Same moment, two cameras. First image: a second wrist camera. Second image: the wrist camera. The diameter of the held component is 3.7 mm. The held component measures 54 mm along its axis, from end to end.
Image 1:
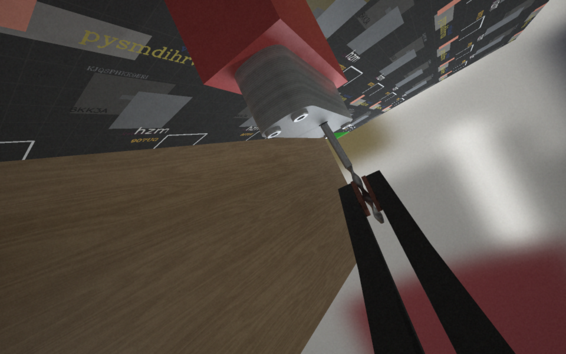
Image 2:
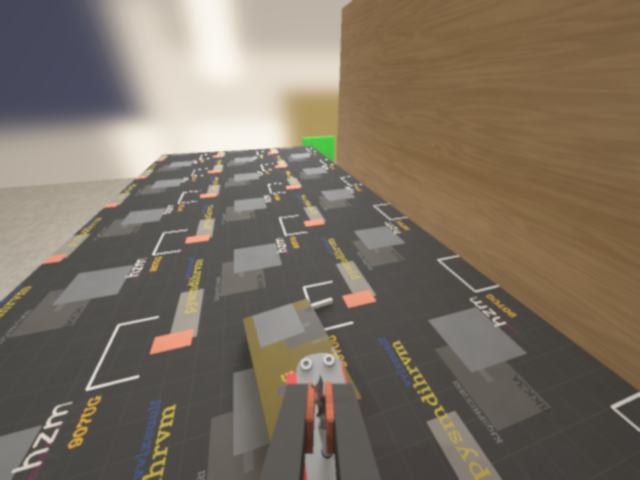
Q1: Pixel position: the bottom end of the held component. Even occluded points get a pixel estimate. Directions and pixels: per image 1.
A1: (323, 124)

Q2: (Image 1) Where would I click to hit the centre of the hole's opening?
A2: (323, 123)

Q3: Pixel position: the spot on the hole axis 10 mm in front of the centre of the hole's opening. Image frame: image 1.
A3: (332, 142)

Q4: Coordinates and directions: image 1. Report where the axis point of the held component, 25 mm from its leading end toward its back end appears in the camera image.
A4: (350, 168)

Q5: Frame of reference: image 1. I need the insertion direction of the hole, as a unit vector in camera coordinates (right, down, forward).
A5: [-0.43, -0.90, 0.08]

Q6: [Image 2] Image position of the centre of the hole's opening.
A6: (327, 451)

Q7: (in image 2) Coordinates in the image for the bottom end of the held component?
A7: (327, 451)

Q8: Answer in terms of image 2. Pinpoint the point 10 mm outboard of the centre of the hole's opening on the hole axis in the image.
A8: (327, 440)

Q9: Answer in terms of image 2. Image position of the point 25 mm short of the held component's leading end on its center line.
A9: (323, 423)

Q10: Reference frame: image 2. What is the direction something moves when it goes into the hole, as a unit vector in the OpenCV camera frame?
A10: [0.00, 0.85, 0.53]

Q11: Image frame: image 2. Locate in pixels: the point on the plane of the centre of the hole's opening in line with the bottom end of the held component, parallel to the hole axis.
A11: (327, 451)

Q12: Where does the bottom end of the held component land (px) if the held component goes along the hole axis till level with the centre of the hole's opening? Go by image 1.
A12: (323, 123)

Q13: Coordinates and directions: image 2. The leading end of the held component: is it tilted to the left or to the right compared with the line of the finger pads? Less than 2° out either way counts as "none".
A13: Right

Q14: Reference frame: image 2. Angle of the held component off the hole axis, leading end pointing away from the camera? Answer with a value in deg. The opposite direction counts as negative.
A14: 1

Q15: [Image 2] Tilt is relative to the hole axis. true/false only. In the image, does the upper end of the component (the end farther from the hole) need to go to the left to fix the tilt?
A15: false

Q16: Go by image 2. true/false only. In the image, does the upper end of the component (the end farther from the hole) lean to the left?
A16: true

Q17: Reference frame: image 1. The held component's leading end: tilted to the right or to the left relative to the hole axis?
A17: Left

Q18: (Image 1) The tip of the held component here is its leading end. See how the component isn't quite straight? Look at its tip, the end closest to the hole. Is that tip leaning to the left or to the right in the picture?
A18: Left
